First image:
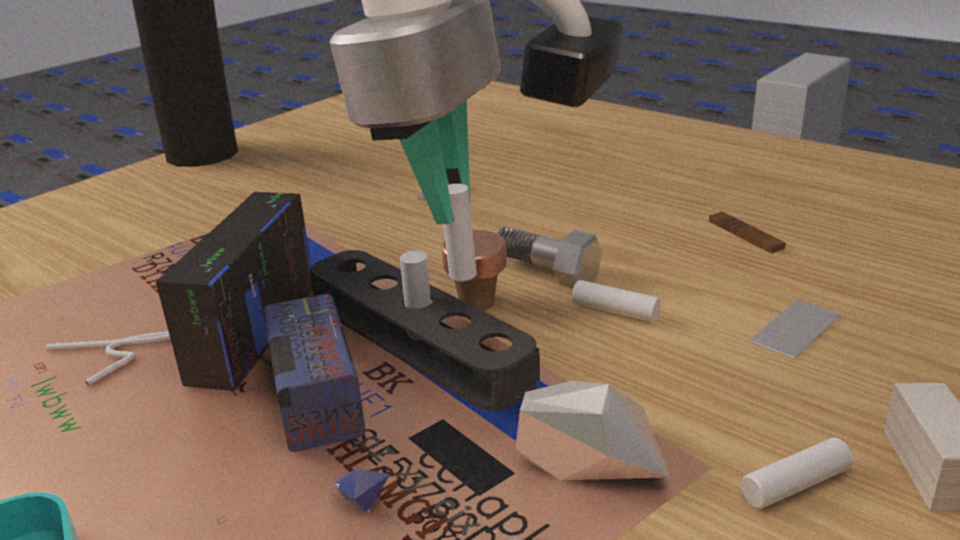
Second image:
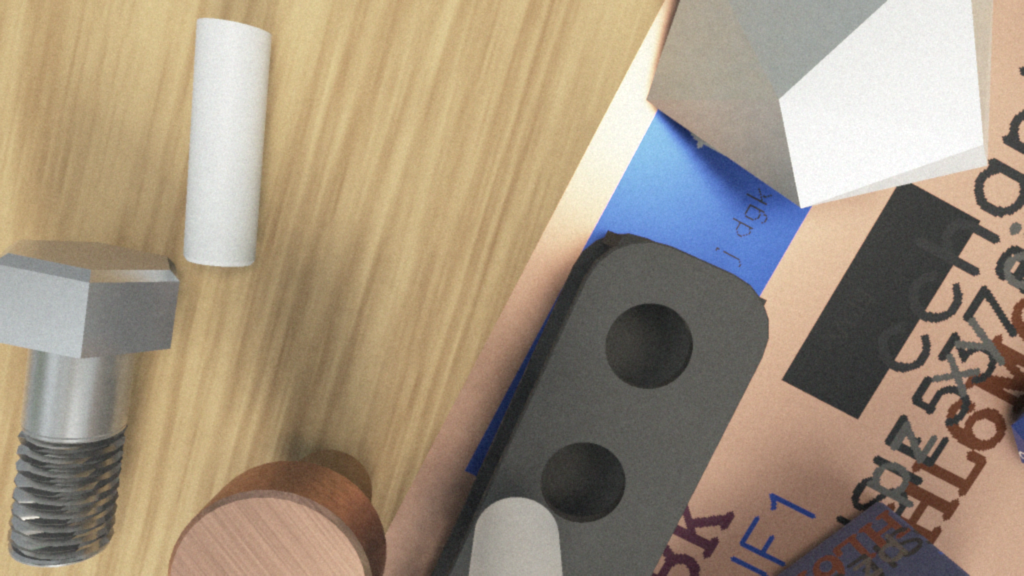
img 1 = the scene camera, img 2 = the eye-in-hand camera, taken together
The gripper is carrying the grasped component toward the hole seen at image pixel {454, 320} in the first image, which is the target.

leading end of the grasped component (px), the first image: [463, 276]
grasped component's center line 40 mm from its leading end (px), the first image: [455, 206]
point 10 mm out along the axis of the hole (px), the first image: [453, 304]
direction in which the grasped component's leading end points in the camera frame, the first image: [0.09, 0.89, 0.44]
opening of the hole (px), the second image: [583, 482]
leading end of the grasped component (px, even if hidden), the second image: [516, 532]
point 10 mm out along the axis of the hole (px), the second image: [588, 506]
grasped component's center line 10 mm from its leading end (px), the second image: [515, 568]
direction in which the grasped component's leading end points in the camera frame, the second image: [0.02, -0.20, 0.98]
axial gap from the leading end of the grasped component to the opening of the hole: 19.9 mm
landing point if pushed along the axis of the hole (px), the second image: [515, 482]
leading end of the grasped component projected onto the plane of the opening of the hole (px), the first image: [465, 307]
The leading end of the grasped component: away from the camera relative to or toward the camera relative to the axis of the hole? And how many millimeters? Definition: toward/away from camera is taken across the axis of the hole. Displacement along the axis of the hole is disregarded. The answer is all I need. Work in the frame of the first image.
away, 12.3 mm
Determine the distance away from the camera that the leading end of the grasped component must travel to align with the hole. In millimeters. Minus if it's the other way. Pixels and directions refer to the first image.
-12.3
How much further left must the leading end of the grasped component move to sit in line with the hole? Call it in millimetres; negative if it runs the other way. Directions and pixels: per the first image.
+6.1
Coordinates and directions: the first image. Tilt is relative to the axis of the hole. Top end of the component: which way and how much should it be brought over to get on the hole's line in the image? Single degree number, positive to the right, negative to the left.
2°
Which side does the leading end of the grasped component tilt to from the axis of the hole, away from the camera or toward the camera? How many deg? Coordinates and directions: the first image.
toward, 2°
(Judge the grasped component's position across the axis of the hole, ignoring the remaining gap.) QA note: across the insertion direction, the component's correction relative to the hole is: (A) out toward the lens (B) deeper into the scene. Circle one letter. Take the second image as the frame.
B
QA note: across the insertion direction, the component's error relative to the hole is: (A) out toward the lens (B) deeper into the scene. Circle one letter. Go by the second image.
A
